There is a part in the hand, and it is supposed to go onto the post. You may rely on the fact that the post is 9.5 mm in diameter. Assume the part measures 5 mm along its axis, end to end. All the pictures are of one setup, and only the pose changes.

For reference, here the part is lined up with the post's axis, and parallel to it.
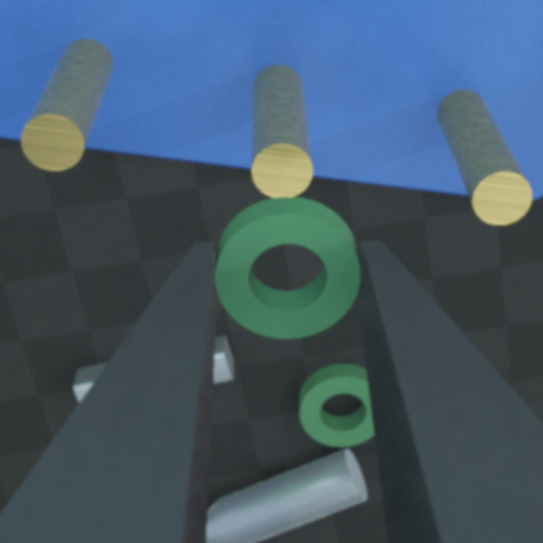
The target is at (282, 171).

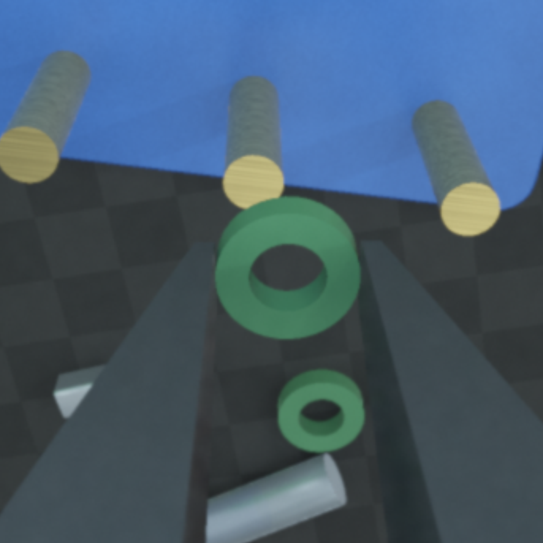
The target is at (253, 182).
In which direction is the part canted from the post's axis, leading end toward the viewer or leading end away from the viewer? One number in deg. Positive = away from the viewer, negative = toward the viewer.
0
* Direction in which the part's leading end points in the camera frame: [-0.04, -0.43, 0.90]

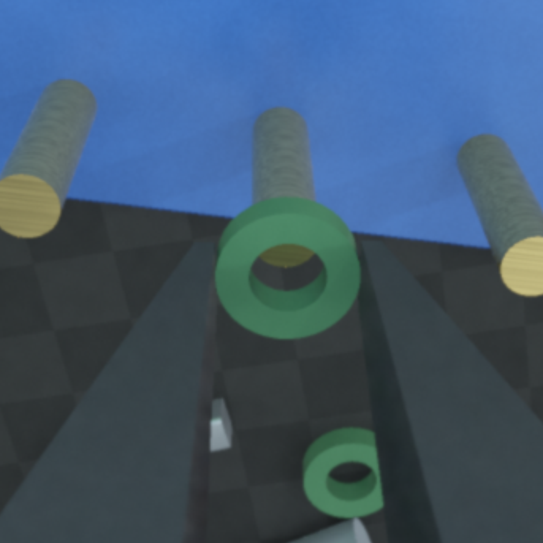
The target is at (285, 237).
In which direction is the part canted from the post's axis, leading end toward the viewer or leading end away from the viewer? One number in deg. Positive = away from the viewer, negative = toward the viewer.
0
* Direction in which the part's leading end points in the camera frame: [-0.04, -0.43, 0.90]

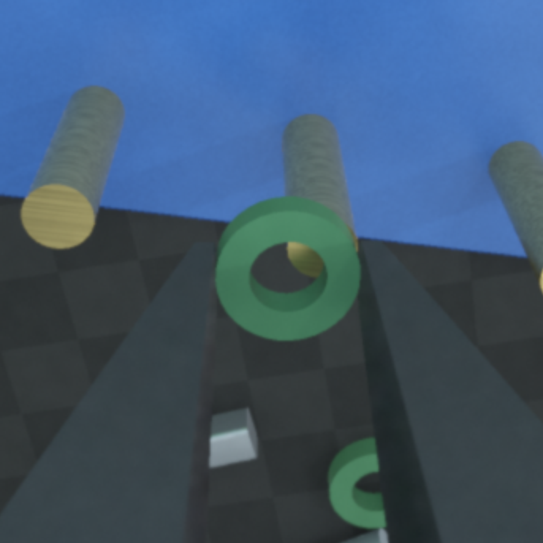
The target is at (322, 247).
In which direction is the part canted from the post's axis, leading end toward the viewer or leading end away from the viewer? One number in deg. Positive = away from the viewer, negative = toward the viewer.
3
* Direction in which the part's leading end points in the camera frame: [-0.06, -0.38, 0.92]

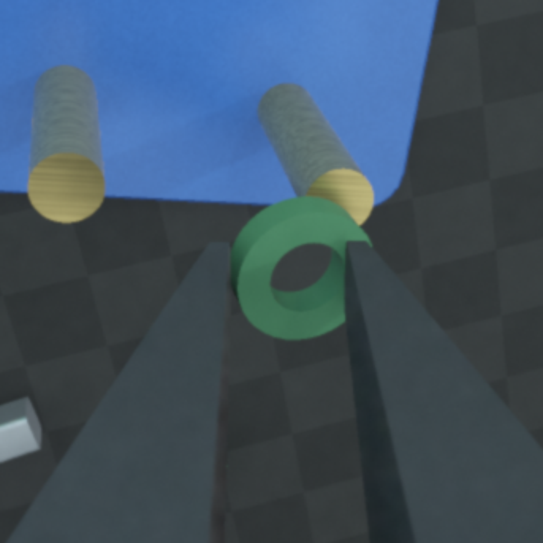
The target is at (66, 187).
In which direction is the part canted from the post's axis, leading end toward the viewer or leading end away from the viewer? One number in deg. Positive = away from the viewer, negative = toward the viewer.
-3
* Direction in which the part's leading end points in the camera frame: [-0.31, -0.40, 0.86]

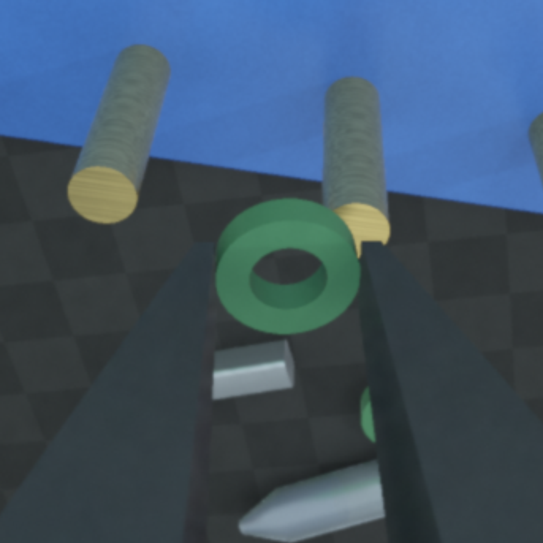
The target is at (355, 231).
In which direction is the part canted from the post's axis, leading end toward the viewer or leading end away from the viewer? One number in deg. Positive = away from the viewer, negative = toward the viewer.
0
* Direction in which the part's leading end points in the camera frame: [-0.07, -0.55, 0.83]

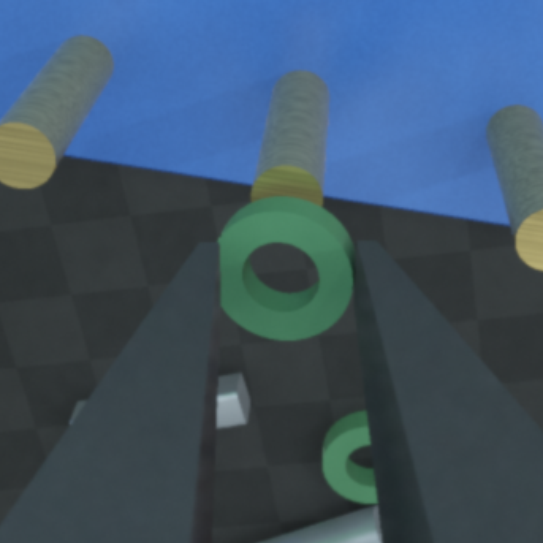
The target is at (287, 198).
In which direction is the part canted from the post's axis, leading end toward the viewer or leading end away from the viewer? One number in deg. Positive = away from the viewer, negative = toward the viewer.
2
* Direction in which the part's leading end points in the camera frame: [0.15, -0.38, 0.91]

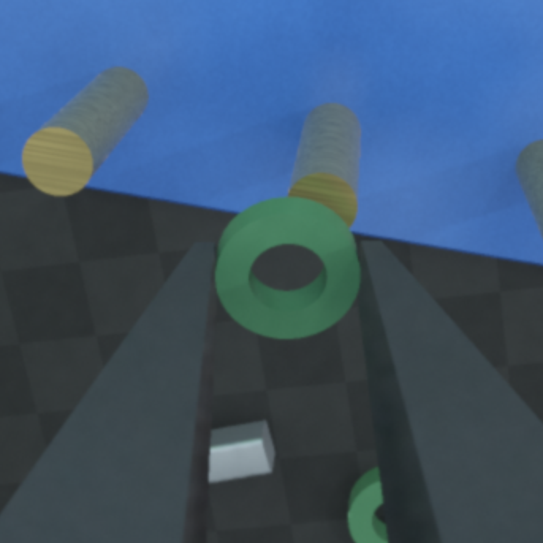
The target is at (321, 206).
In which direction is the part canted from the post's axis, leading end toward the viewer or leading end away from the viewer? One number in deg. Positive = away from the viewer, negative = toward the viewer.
-6
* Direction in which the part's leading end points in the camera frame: [-0.04, -0.43, 0.90]
